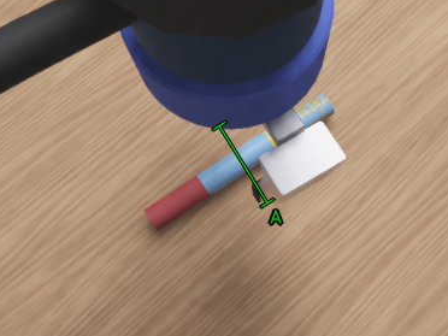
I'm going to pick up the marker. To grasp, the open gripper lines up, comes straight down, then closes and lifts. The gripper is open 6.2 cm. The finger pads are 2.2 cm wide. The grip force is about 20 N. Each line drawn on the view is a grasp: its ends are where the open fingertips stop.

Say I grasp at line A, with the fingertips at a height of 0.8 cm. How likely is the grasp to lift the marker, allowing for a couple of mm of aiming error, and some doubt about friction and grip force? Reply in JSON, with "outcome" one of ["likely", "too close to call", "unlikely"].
{"outcome": "likely"}
